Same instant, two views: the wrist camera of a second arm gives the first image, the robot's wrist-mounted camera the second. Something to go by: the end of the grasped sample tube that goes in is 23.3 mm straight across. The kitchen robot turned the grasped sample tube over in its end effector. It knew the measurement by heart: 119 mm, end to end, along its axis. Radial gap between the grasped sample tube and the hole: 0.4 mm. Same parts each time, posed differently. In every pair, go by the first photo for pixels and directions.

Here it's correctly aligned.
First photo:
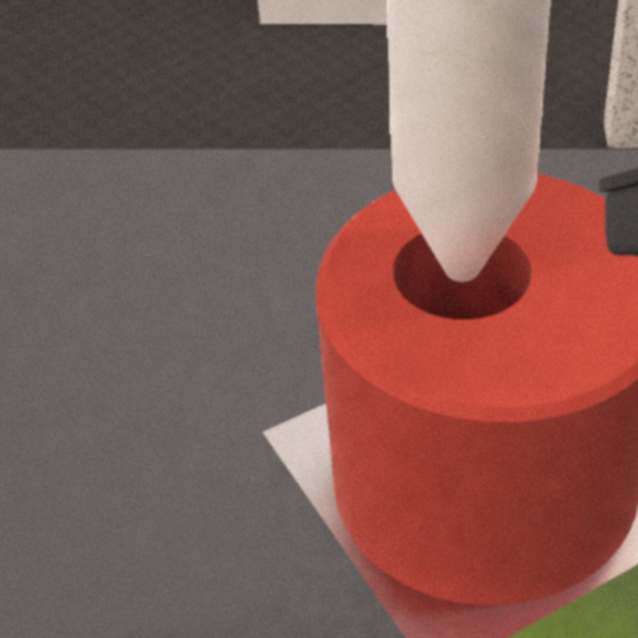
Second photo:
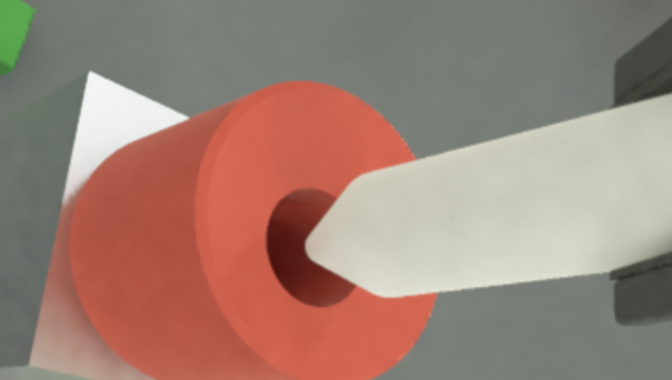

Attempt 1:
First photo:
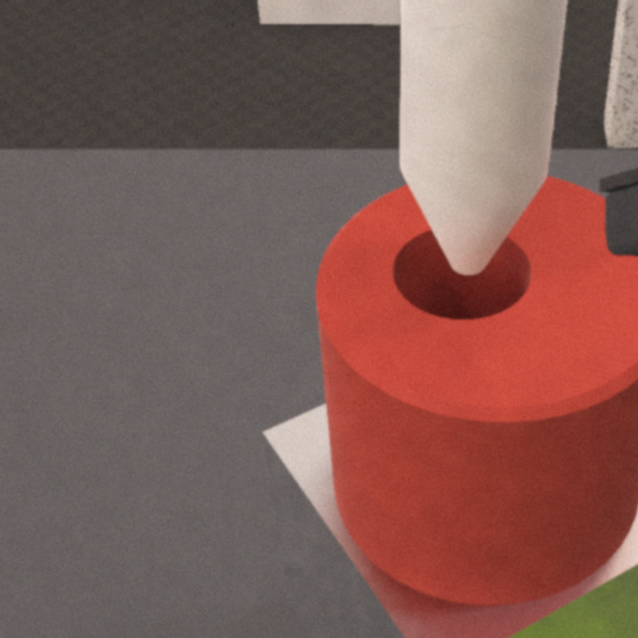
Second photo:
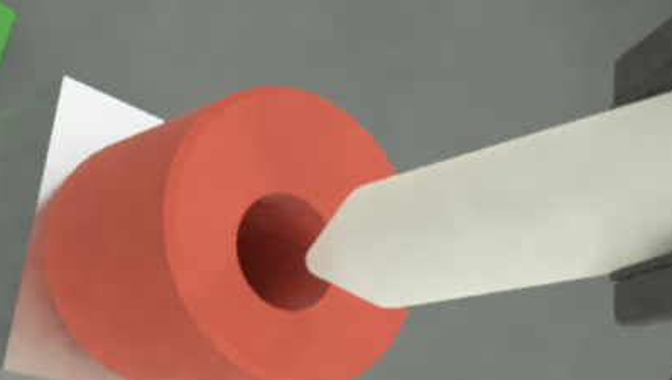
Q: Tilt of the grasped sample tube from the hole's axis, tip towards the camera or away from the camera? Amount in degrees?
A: towards, 1°
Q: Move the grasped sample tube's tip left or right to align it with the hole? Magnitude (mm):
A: left, 1 mm
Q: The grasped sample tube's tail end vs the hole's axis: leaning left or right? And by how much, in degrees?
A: right, 1°

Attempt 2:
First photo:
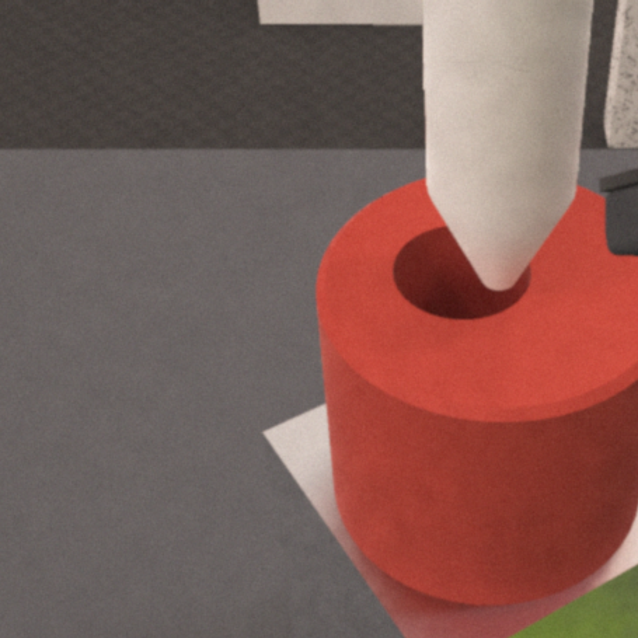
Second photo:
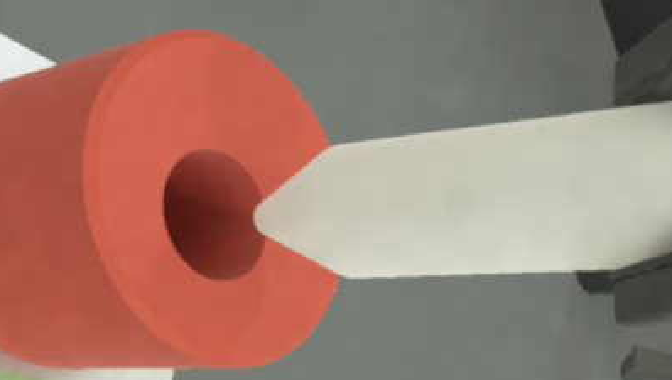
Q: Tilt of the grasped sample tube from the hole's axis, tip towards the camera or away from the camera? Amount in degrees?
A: away, 1°
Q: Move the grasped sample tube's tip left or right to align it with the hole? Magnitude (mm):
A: left, 6 mm
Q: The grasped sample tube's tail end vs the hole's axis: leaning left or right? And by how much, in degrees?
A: left, 1°

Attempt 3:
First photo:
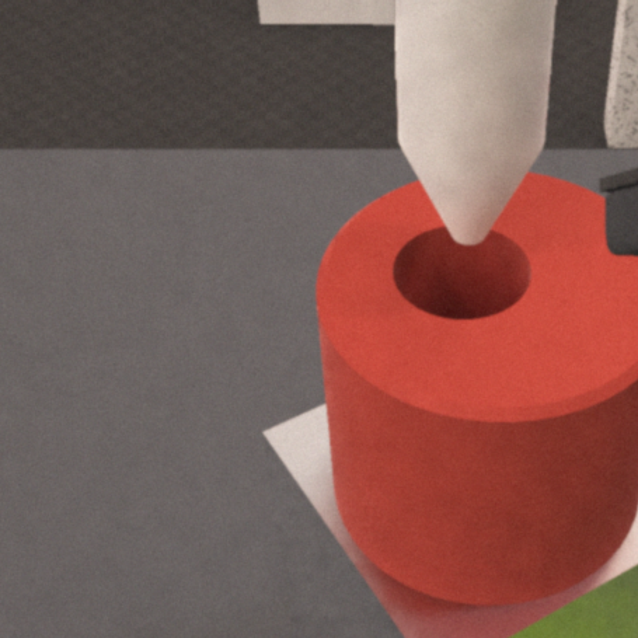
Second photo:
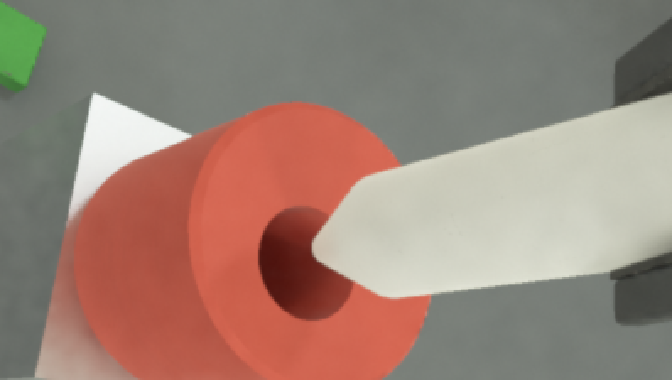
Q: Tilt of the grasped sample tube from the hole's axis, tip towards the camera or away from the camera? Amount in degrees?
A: 0°
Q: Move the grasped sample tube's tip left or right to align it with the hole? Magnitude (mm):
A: left, 1 mm
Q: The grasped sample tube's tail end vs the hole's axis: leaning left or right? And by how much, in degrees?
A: 0°
